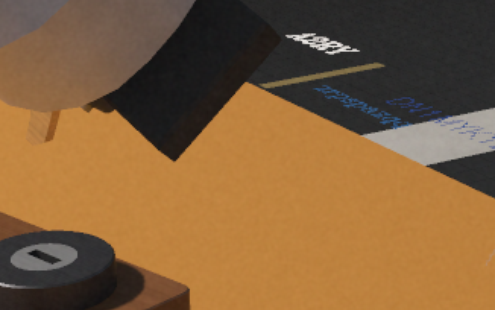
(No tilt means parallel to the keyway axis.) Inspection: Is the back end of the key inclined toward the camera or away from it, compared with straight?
The back end is inclined 20.7° toward the camera.

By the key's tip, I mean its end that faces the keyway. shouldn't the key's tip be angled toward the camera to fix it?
yes

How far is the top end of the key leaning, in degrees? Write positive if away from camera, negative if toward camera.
-20.7°

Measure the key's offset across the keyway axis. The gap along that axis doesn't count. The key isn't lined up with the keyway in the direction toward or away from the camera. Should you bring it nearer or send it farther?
Farther

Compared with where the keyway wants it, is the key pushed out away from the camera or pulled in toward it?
Pulled in

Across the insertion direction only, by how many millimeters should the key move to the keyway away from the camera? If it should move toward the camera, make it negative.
+4 mm

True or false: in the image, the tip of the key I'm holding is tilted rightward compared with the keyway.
False

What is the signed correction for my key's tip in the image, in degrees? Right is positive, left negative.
15.5°

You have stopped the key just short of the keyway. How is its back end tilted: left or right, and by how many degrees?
Right, 15.5°
